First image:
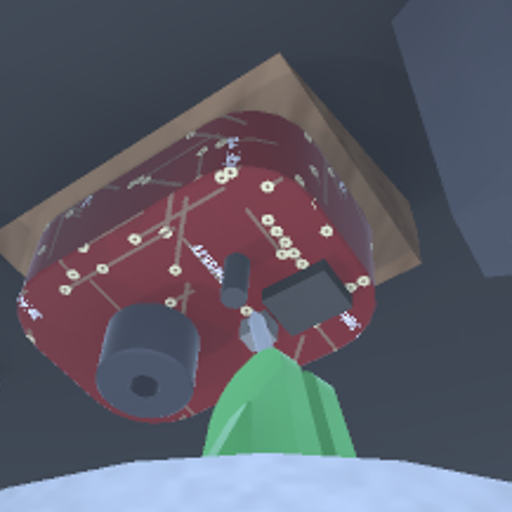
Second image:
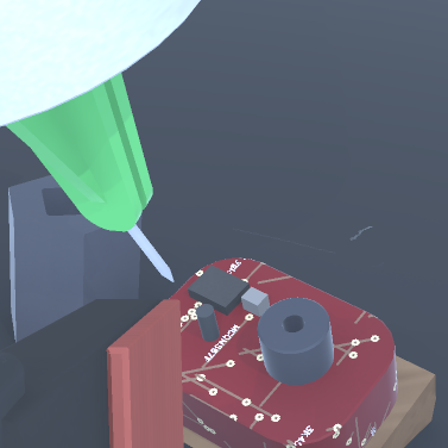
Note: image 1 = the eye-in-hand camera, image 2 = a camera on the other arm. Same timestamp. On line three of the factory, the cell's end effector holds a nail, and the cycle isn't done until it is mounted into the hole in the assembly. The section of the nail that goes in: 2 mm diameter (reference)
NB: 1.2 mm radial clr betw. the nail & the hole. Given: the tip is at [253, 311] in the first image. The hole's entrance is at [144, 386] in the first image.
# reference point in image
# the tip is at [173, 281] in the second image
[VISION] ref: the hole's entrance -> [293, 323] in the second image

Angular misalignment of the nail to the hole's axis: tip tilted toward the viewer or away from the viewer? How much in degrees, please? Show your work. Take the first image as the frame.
Tip at [253, 311]
10 mm back along its center line: [263, 345]
If it were straight, that would be at [249, 366]
The difference has a component of 19.5 px toward the viewer
At about 6.31 px/mm, that's 19.5 / 6.31 = 3.1 mm
Its back end leans asin(3.1 / 10) = 18° that way, so its tip points away from the viewer
Answer: away, 18°
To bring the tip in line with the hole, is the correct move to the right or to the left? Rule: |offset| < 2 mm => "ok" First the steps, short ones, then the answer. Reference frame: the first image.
Tip at [253, 311], hole at [144, 386]
Gap along the axis ≈ 5.0 mm
Pushed straight in, it lands at [255, 286]
Its miss has a component of 96.2 px to the right
Scale that way ≈ 7.36 px/mm
Offset = 96.2 / 7.36 = 13.1 mm
Answer: left
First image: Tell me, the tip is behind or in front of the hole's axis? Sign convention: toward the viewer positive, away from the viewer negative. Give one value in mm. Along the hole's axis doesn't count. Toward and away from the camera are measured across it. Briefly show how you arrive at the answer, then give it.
The first image: tip at [253, 311], hole at [144, 386]
The second image: tip at [173, 281], hole at [293, 323]
Let g be the gap along the axis, d the offset away from the first image's camera, and s the offset to the right in the first image
s ≈ 13.1 mm
In the first image it looks -11.8 mm out along the axis: 0.72 g + 0.7 d - 0.05 s = -11.8
In the second image it looks -21.7 mm across the axis (right is positive): 1.0 d - 0.05 s = -21.7
Solving: g = 5.0 mm, d = -21.0 mm
Answer: 21.0
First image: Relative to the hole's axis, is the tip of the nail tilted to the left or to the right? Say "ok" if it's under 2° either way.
left
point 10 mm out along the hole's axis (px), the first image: [134, 438]
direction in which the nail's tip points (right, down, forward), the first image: [-0.13, -0.48, 0.87]
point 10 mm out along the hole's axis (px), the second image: [287, 289]
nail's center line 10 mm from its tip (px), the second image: [146, 247]
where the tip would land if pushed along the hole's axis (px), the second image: [178, 298]
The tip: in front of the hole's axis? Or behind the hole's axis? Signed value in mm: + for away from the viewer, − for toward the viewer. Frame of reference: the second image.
13.7
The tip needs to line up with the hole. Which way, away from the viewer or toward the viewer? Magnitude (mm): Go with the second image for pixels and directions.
toward, 13.7 mm
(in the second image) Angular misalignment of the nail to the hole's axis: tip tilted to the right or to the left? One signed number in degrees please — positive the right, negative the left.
18
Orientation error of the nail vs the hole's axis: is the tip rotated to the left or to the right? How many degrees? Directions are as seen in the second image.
right, 18°
